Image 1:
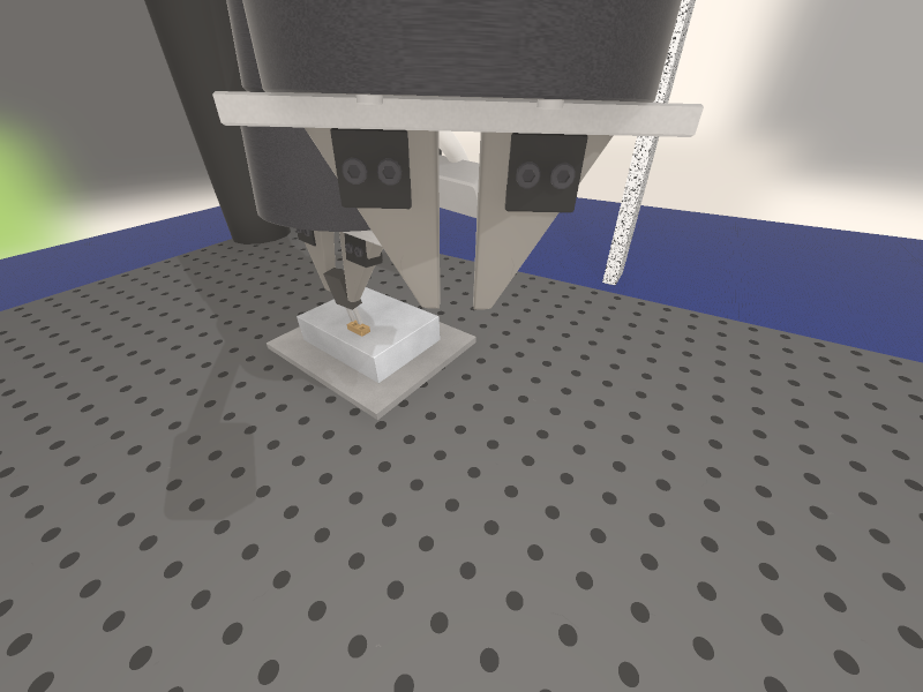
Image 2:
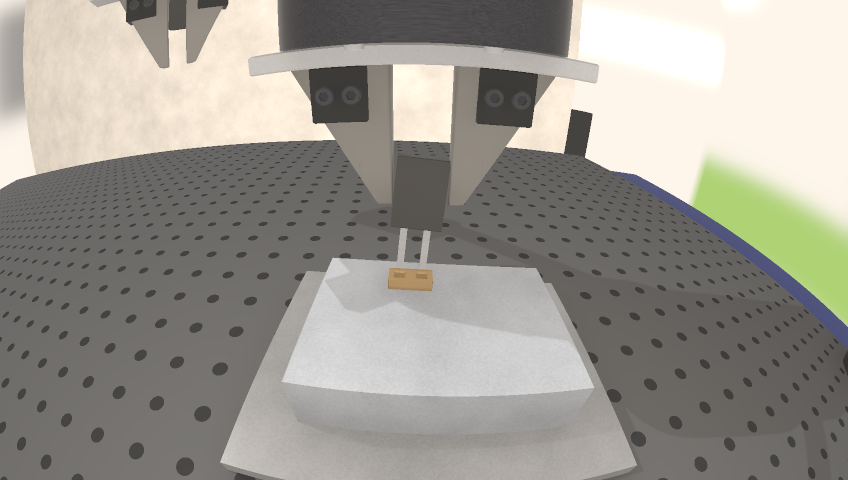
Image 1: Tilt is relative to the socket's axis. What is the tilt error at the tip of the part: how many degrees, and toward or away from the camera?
2.0° away from the camera
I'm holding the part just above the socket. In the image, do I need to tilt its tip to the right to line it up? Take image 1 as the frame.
No
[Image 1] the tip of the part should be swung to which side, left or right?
left
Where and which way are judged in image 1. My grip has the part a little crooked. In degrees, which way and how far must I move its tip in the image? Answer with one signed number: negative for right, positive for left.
8.9°
